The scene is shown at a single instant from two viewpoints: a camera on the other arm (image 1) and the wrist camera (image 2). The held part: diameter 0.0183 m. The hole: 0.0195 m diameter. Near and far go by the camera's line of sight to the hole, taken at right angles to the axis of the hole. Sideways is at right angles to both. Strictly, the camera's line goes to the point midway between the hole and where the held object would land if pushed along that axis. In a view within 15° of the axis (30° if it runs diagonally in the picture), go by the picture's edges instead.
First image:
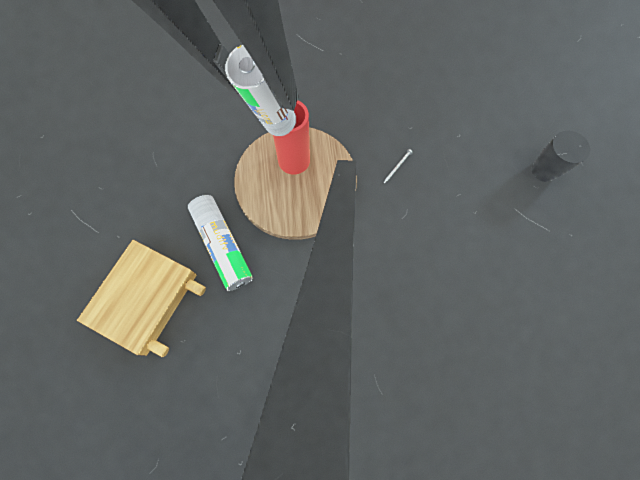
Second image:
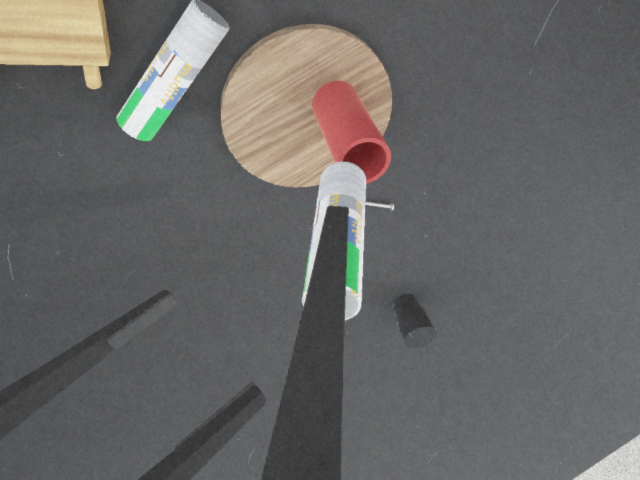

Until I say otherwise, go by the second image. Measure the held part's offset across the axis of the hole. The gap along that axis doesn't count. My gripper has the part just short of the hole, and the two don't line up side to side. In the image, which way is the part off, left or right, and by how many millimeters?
Left, 10.9 mm

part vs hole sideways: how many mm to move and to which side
10.9 mm, right

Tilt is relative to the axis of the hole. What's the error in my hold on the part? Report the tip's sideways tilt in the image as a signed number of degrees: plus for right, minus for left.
16°

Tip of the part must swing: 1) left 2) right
1

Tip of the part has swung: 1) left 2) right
2
